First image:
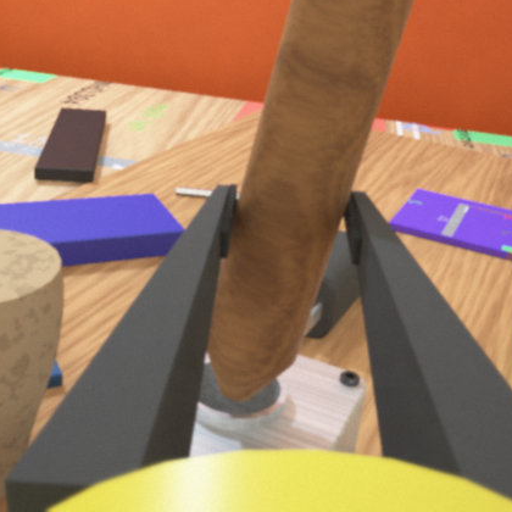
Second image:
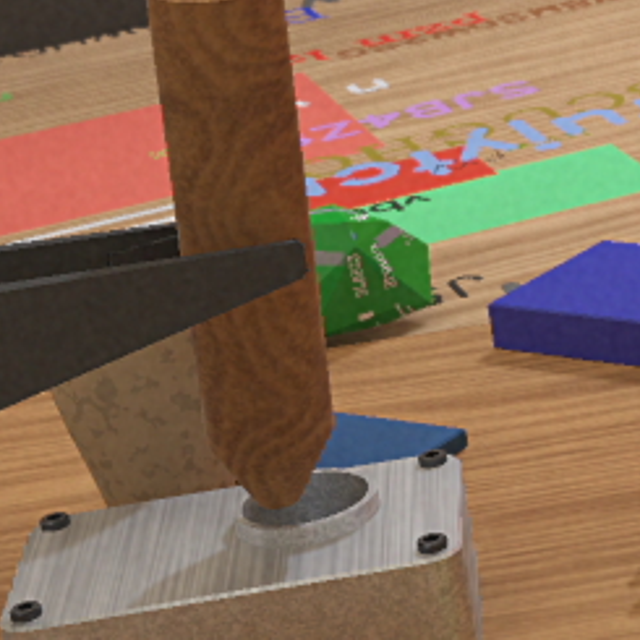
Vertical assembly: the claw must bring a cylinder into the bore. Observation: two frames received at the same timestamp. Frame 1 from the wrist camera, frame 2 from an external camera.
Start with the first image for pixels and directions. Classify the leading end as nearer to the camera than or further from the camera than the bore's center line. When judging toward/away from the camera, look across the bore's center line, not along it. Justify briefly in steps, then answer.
The first image: leading end at (235, 390), bore at (234, 385)
The second image: leading end at (278, 497), bore at (305, 498)
Let g be the gap along the axis, d the offset away from the first image's camera, and s the offset to the right in the first image
s ≈ 0.3 mm
In the first image it looks -1.4 mm out along the axis: 0.82 g + 0.57 d = -1.4
In the second image it looks -5.0 mm across the axis (right is positive): 0.96 d + 0.27 s = -5.0
Solving: g = 2.0 mm, d = -5.3 mm
Answer: Nearer
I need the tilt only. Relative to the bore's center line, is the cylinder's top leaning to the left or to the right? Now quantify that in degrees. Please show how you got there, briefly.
Leading end at (235, 390)
50 mm back along its center line: (286, 220)
If it were straight, that would be at (254, 215)
The difference has a component of 32.3 px to the right
At about 4.2 px/mm, that's 32.3 / 4.2 = 7.7 mm
Its top leans asin(7.7 / 50) = 9° that way, so its leading end points to the left
Answer: Right, 9°
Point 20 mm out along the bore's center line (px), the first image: (241, 320)
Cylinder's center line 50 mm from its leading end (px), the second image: (249, 267)
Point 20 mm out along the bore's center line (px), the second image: (288, 402)
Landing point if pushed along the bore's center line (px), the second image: (280, 506)
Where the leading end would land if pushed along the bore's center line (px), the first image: (234, 397)
